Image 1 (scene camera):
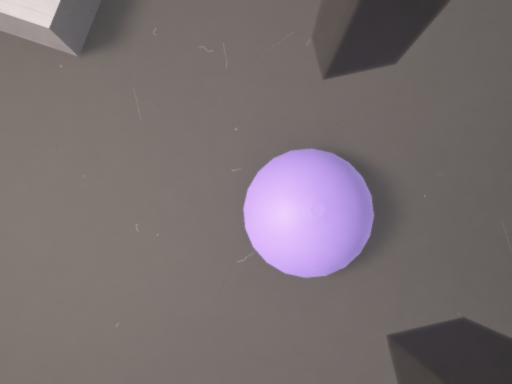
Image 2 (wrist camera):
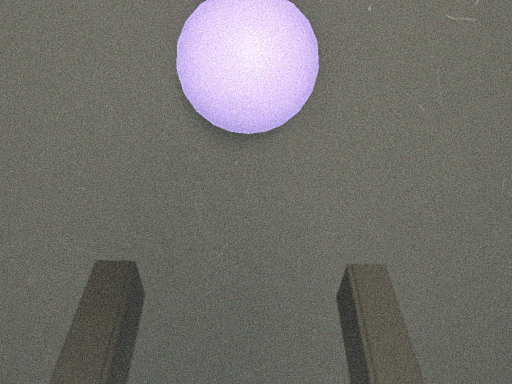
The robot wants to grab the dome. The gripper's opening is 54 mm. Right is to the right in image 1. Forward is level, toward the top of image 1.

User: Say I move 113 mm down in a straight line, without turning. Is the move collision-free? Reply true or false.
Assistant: false
